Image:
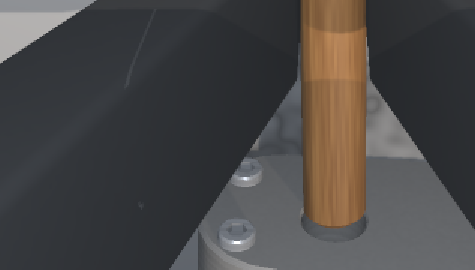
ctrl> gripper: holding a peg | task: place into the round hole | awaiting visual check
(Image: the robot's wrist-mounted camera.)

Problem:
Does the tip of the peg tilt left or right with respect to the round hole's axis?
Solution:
right

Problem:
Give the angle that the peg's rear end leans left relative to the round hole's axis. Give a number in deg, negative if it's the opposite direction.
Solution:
3
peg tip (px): (334, 215)
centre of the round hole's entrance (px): (333, 218)
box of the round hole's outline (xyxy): [301, 197, 365, 240]
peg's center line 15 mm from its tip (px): (333, 109)

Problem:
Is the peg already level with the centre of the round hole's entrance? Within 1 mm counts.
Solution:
yes
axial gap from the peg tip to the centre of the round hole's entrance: 0.5 mm
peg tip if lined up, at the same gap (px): (334, 215)
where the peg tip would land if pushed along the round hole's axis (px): (334, 218)
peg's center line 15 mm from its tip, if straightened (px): (340, 117)
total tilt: 7°
